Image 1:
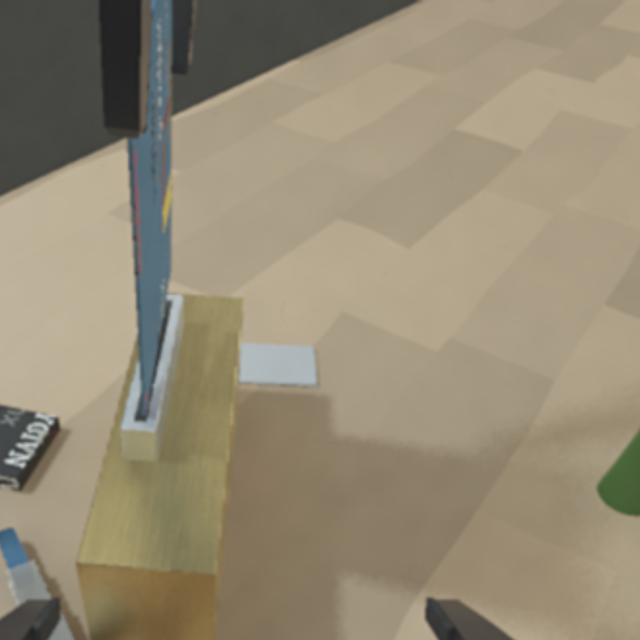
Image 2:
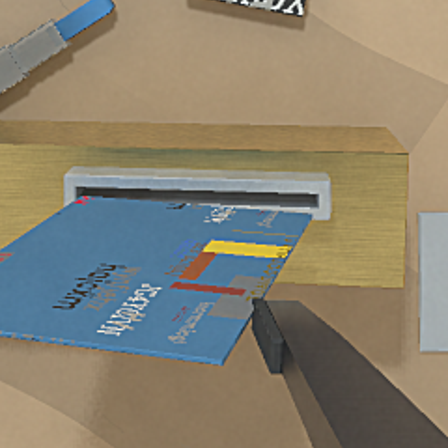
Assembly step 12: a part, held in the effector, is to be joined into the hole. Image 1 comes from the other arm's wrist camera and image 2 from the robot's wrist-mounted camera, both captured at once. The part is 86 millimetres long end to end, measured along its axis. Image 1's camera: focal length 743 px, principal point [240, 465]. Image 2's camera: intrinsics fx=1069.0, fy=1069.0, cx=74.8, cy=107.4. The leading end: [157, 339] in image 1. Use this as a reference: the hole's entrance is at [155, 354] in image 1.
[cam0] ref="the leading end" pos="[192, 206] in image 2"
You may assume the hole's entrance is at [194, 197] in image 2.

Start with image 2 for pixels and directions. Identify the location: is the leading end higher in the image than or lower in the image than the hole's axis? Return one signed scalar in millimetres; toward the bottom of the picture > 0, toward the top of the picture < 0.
1
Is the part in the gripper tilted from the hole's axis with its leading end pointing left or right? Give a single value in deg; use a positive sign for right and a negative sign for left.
11
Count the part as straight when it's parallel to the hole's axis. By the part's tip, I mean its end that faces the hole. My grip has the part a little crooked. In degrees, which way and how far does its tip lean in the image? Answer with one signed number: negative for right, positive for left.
-11°
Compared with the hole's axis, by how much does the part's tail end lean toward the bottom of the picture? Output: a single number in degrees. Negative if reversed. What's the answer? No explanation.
3
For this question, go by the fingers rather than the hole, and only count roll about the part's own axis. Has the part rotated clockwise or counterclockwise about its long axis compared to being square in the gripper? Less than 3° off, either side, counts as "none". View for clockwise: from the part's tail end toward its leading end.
none
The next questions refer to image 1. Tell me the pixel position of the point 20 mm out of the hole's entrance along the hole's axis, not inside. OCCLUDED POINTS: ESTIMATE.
[152, 293]
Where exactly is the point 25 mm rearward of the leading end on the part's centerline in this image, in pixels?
[156, 270]
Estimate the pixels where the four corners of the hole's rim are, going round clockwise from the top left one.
[162, 298], [173, 299], [146, 421], [133, 420]
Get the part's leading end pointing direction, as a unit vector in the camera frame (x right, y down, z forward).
[-0.08, 0.54, 0.84]
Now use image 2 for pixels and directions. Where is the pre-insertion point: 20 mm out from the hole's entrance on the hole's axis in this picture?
[188, 215]
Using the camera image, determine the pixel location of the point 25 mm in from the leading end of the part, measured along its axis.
[161, 235]
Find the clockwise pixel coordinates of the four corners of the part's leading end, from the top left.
[87, 196], [306, 212], [306, 216], [87, 199]
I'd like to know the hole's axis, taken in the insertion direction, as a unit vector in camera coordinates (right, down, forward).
[0.17, -0.12, 0.98]
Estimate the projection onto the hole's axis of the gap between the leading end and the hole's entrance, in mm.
5
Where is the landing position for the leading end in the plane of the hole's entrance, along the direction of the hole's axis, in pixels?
[194, 201]
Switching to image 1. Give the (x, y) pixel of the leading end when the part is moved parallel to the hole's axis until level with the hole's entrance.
[158, 354]
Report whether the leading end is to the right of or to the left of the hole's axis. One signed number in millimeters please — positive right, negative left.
1
